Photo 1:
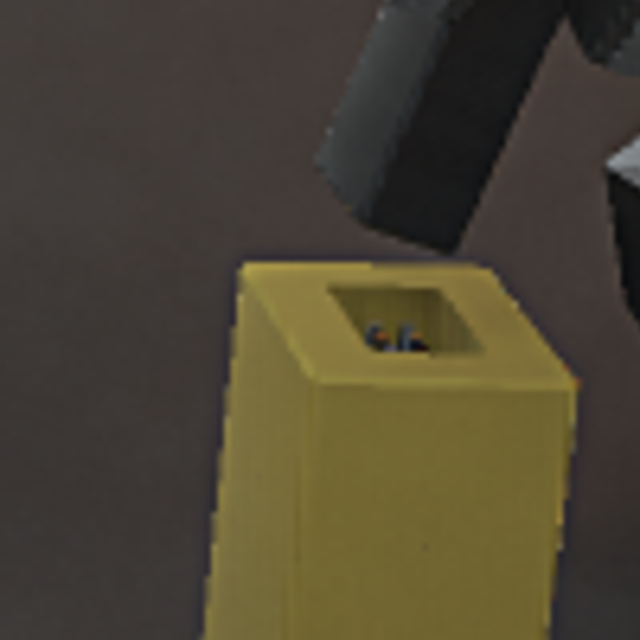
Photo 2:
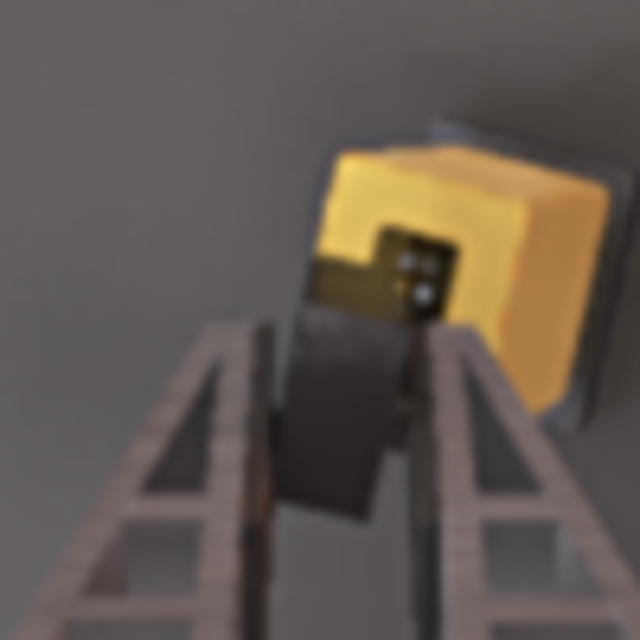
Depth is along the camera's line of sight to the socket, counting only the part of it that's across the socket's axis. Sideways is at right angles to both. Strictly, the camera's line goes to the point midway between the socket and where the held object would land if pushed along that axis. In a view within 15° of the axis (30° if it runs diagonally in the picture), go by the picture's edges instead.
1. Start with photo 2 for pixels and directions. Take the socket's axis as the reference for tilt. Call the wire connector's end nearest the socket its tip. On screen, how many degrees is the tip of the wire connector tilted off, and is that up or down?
9.5°, up
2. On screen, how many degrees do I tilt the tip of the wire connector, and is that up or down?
9.5°, down
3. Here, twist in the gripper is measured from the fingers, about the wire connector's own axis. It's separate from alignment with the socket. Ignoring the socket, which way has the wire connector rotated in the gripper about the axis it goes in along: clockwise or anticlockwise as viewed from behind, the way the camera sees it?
clockwise
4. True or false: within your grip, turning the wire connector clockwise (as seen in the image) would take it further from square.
True
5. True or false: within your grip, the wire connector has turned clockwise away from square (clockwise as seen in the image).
True
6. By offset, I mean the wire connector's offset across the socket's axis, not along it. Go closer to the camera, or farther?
Closer.
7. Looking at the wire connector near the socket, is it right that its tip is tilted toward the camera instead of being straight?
No
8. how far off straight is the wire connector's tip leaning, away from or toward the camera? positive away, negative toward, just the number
+14.4°
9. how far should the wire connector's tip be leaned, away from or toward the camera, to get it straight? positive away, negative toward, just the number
-14.4°
